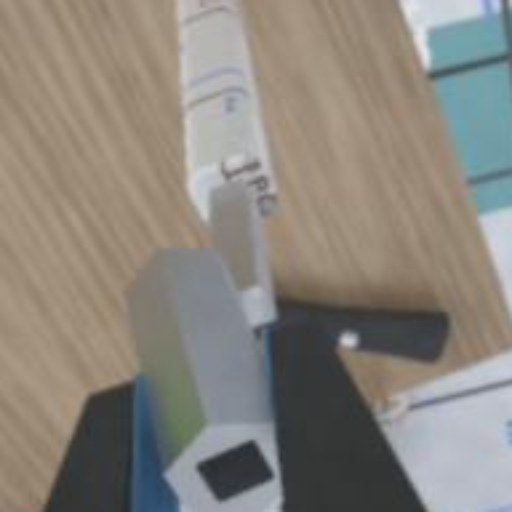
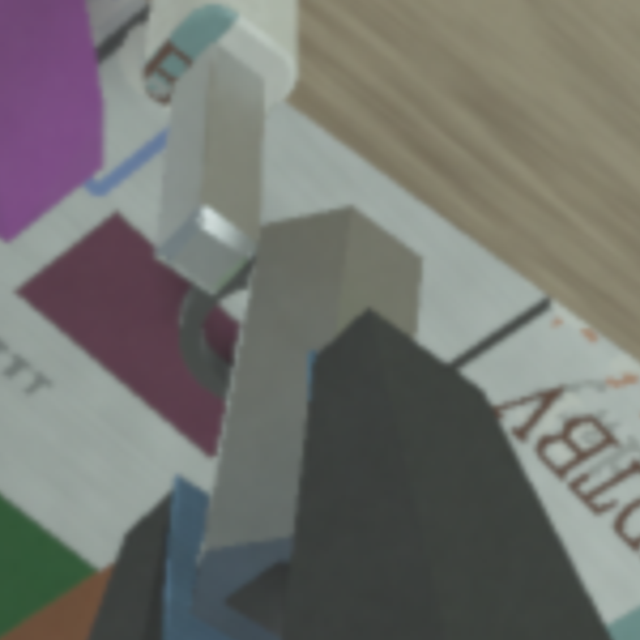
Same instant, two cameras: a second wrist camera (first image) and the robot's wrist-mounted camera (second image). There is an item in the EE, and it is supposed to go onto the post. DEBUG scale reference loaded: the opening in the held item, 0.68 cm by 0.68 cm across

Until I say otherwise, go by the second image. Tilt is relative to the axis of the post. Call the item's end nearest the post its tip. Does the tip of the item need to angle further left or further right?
Further left
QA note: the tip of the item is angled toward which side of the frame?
Right
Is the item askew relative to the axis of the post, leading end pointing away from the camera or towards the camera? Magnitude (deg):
7 deg towards
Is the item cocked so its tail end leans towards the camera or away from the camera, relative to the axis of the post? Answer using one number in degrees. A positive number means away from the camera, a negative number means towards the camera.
7
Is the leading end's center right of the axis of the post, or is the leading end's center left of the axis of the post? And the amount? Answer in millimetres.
10 mm right
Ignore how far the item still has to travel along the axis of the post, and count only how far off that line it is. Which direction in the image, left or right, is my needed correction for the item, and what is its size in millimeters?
Left, 10 mm
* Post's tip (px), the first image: (247,314)
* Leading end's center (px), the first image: (180,290)
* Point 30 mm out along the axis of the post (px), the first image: (267,482)
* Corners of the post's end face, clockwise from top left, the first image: (221,307), (258,294), (272,322), (236,335)
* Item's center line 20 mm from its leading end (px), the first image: (209,386)
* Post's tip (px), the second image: (206,258)
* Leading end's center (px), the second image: (334,274)
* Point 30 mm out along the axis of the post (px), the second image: (190,502)
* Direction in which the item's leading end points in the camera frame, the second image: [0.10, -0.72, 0.68]
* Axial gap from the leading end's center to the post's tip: 1 mm
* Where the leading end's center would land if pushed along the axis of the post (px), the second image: (333,266)
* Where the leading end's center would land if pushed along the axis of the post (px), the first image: (180,285)
